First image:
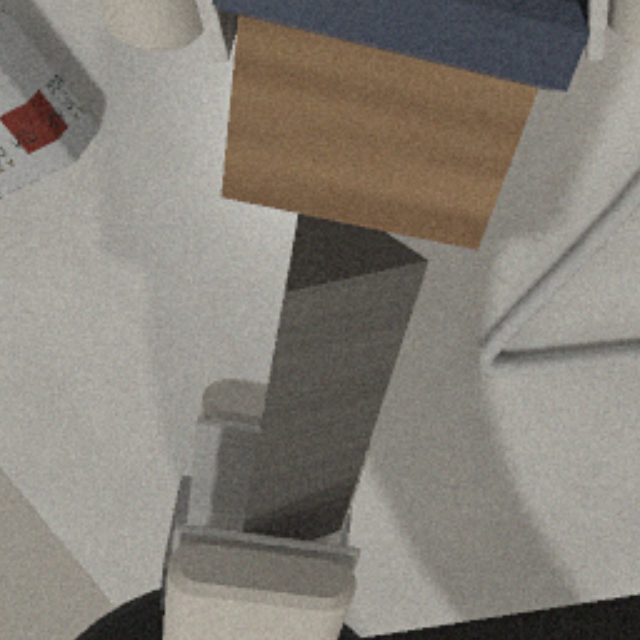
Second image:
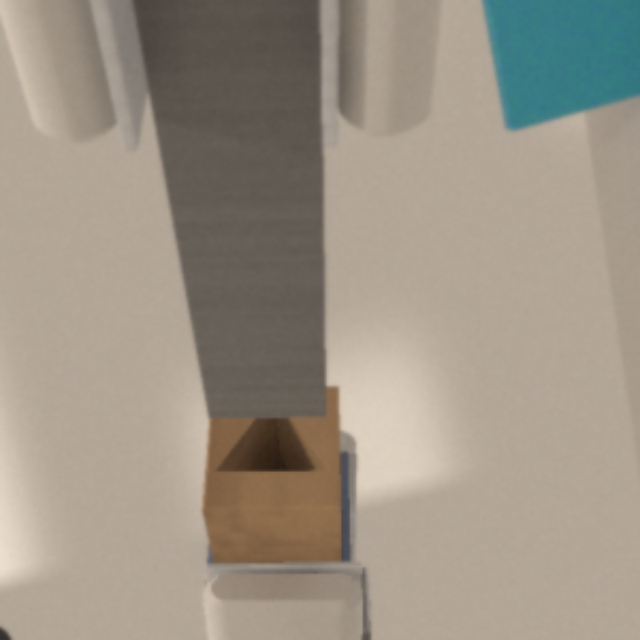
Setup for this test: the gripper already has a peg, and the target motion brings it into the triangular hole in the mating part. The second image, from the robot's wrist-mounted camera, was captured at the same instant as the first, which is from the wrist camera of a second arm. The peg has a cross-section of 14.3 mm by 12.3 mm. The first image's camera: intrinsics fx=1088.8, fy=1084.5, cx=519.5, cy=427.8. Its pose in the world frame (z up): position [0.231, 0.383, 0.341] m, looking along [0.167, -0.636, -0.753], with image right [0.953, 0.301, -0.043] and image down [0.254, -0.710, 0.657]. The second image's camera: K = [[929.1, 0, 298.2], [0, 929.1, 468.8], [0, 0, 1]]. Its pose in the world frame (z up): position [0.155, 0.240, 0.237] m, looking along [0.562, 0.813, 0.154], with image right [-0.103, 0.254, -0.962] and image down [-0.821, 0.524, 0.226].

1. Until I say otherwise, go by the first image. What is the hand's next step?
It's lined up and straight, so push it straight in.
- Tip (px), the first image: (340, 242)
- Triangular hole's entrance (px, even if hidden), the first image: (361, 151)
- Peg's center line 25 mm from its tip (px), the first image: (305, 397)
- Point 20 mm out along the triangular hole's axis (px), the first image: (326, 304)
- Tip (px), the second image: (268, 391)
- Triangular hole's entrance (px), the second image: (273, 444)
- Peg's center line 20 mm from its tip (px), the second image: (257, 271)
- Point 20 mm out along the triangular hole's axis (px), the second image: (263, 342)
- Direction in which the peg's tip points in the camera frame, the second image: [0.03, 0.56, 0.83]
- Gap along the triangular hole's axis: 11.1 mm
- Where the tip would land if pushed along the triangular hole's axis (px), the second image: (273, 444)
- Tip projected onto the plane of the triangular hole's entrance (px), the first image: (361, 151)
